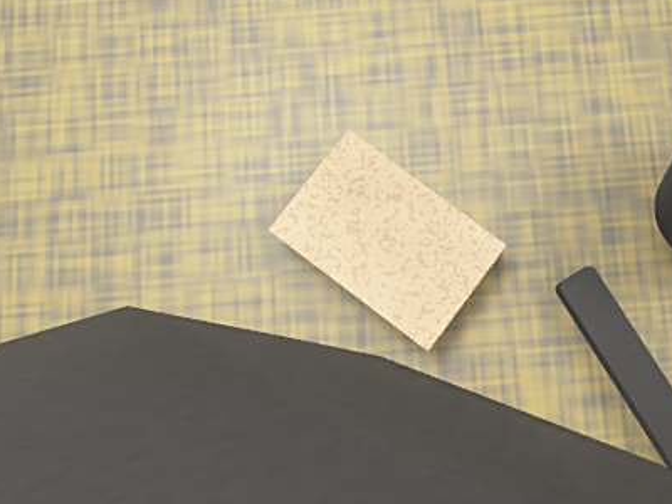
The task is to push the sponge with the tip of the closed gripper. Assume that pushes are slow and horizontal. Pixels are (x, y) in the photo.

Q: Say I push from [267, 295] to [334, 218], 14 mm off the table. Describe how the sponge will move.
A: It slides, and turns clockwise by about 35° (seen from above).
